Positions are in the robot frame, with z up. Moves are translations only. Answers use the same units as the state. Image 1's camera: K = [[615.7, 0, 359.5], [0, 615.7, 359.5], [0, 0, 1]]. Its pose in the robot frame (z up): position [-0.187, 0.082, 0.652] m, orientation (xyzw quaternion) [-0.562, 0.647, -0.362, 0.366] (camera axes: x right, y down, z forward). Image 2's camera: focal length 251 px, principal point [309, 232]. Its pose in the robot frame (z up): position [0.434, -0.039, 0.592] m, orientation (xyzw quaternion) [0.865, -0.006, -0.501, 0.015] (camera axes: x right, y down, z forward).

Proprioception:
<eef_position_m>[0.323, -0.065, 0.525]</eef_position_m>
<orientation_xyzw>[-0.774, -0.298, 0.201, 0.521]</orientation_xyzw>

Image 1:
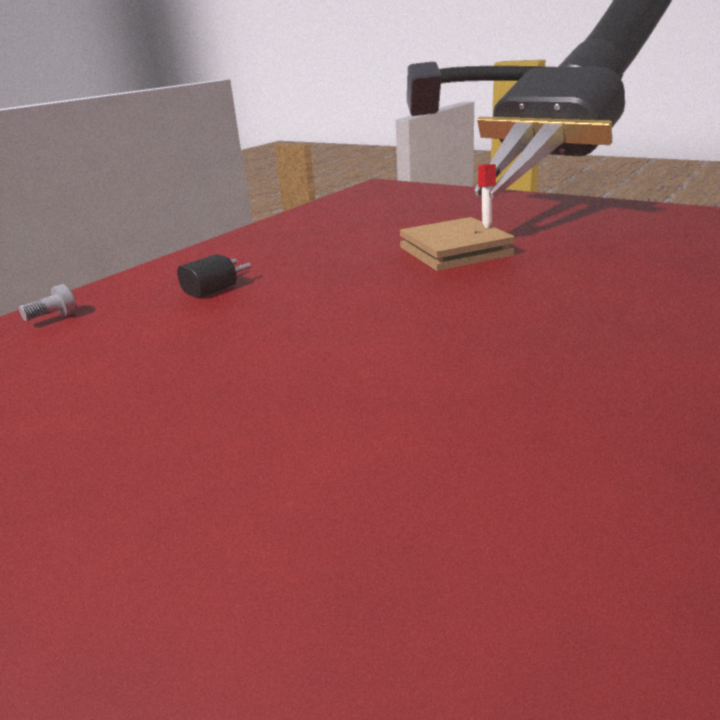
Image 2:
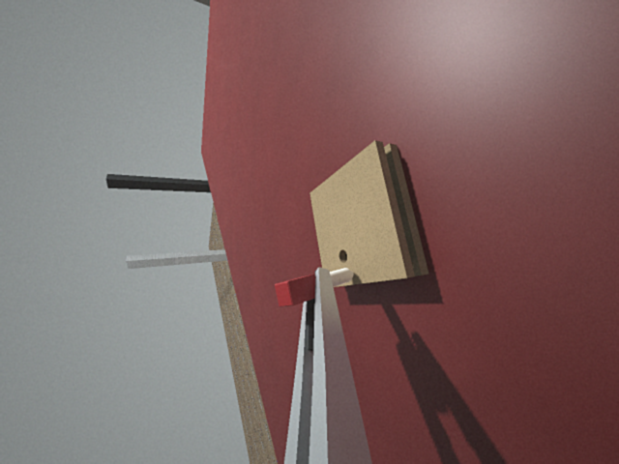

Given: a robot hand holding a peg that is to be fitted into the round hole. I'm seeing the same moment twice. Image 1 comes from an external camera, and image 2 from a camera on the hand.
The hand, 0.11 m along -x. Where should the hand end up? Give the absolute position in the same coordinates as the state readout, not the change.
[0.213, -0.065, 0.525]
